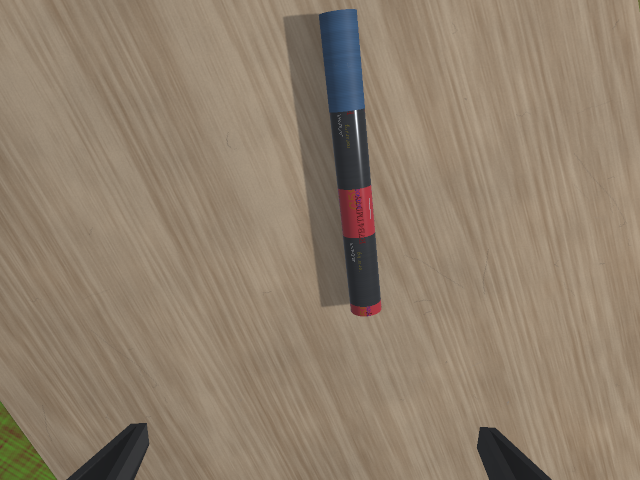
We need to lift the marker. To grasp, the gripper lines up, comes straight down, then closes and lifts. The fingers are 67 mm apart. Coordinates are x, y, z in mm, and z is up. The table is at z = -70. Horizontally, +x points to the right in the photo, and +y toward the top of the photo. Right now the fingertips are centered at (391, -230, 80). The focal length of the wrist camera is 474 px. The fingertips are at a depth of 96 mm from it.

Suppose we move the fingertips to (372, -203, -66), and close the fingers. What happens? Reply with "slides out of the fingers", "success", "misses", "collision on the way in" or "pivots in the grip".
collision on the way in

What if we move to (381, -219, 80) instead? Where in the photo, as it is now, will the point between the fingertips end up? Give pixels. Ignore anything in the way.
(263, 387)

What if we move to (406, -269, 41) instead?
(364, 446)

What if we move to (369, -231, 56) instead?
(227, 369)

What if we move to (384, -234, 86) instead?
(277, 472)

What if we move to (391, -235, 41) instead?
(315, 350)

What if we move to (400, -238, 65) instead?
(353, 414)

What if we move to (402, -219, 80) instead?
(372, 389)
